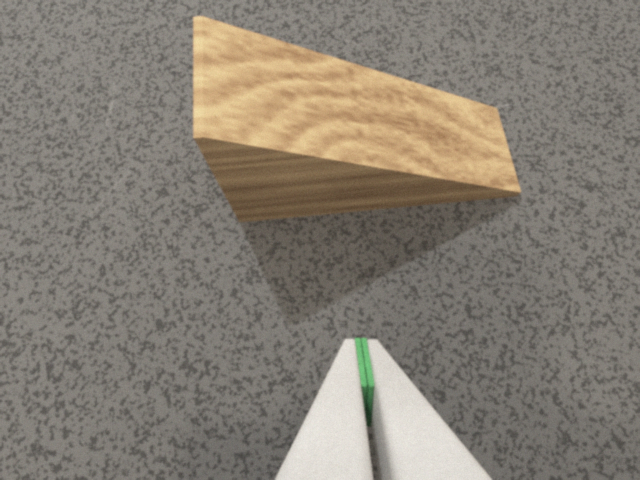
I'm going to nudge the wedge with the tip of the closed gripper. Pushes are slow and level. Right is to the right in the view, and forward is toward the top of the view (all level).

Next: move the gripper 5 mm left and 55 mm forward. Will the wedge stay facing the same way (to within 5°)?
Yes.
